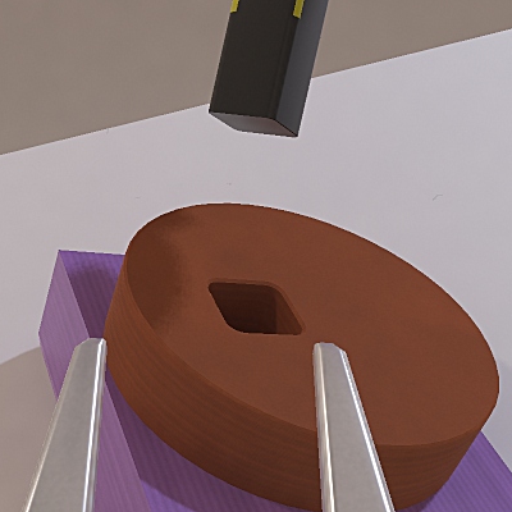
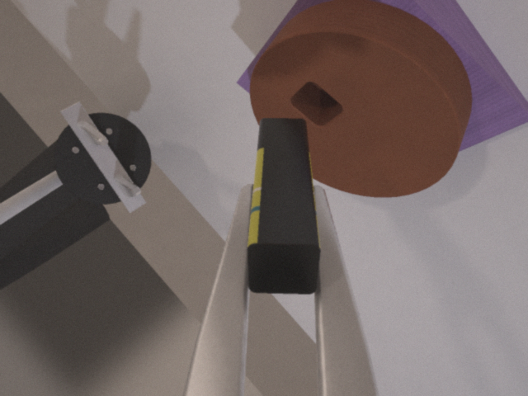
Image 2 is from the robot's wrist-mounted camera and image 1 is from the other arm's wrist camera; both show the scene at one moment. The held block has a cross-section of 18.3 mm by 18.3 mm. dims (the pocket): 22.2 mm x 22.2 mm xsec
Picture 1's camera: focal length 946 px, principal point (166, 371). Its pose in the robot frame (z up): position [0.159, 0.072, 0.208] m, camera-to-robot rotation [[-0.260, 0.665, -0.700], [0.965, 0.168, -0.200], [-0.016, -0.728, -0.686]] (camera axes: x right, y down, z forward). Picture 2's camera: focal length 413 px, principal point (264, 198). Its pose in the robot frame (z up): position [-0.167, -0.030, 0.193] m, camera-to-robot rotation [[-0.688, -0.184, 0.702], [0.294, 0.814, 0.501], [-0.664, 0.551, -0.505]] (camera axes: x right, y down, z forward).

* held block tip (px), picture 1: (253, 125)
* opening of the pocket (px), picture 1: (255, 305)
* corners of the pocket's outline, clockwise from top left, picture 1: (204, 278), (277, 283), (308, 333), (232, 330)
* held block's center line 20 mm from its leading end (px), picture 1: (271, 44)
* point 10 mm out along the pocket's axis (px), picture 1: (268, 275)
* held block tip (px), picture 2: (282, 138)
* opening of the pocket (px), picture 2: (315, 105)
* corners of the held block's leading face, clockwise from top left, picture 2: (259, 117), (306, 118), (304, 159), (259, 158)
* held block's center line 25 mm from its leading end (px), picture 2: (282, 172)
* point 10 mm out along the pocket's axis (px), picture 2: (306, 119)
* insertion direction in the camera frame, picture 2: [0.45, -0.76, 0.46]
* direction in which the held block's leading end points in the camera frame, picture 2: [0.03, -0.58, 0.81]
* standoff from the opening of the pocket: 42 mm
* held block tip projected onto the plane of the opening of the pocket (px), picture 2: (322, 74)
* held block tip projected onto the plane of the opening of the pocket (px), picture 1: (204, 263)

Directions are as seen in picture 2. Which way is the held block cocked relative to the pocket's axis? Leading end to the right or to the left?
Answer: left

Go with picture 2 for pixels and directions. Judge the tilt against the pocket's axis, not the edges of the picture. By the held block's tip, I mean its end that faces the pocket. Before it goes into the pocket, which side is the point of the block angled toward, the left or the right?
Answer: It's angled toward the left.

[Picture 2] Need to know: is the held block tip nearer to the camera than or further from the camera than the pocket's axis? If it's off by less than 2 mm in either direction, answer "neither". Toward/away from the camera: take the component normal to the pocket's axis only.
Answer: nearer

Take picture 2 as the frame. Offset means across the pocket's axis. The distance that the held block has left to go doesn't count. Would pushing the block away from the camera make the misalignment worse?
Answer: No

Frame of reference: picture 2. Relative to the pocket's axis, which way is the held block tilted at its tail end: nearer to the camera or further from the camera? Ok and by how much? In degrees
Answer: 30 deg nearer

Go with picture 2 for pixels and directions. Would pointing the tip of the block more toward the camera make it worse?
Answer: No

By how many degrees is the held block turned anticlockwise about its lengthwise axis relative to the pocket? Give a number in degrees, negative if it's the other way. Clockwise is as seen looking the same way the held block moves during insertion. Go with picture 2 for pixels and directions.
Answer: 35

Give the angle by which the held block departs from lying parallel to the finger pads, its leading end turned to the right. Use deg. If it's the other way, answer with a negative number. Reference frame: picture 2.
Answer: 0
